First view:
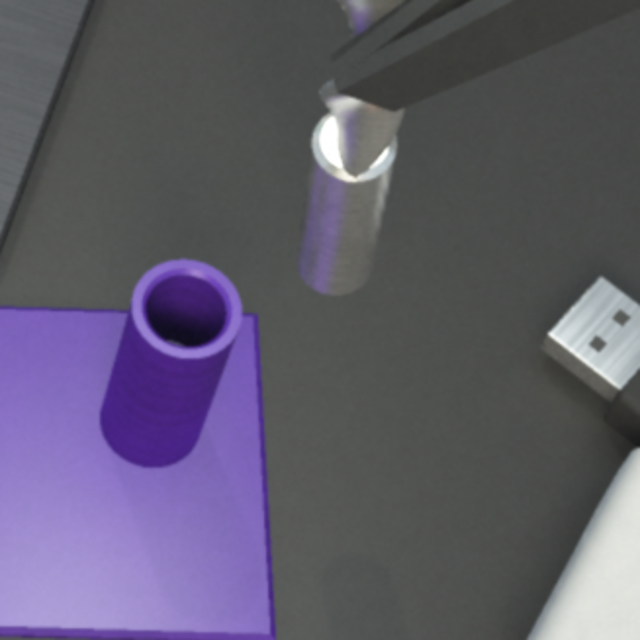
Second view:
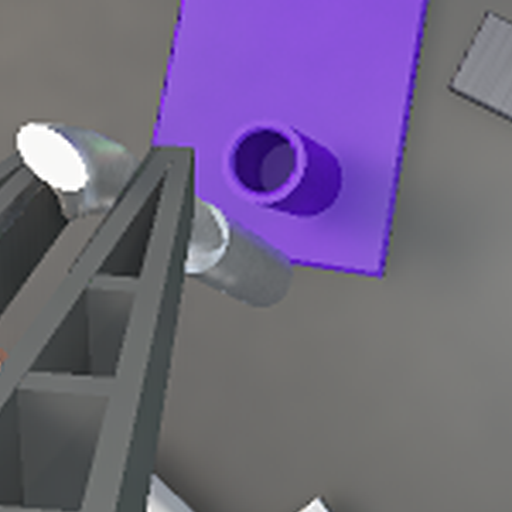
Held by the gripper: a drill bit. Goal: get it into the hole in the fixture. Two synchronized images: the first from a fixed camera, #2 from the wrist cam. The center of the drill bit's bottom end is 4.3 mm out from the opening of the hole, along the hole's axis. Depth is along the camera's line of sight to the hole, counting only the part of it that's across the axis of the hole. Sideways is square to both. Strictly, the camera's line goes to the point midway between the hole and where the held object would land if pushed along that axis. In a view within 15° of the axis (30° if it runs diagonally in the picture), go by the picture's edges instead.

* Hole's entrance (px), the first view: x=186, y=308
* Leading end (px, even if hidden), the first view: x=334, y=263
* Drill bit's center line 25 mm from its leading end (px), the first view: x=349, y=176
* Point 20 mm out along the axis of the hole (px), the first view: x=211, y=232
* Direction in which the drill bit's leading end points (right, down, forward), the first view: [0.12, 0.39, 0.91]
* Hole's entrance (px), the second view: x=263, y=160
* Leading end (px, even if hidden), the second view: x=264, y=277
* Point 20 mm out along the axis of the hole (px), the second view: x=231, y=146
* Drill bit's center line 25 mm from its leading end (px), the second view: x=213, y=248
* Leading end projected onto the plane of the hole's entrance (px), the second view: x=270, y=277
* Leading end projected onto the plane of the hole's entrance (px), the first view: x=328, y=279

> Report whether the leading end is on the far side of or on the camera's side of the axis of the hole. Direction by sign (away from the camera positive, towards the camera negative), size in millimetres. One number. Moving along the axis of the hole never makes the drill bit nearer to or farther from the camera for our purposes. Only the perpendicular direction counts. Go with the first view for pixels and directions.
+10

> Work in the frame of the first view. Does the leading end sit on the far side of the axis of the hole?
Yes

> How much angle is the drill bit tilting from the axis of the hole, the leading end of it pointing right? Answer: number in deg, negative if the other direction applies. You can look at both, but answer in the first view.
+5.3

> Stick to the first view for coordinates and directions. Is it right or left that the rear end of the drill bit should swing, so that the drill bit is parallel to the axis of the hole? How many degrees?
5.3° right

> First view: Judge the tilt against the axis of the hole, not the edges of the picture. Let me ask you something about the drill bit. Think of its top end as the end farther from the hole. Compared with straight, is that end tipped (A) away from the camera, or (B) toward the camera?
B

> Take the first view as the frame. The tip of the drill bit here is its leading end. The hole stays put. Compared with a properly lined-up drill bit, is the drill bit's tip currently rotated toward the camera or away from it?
The tip is rotated 6.3° away from the camera.

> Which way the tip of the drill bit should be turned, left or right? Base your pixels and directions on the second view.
It should be turned to the left.

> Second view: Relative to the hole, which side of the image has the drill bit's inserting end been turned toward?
Right
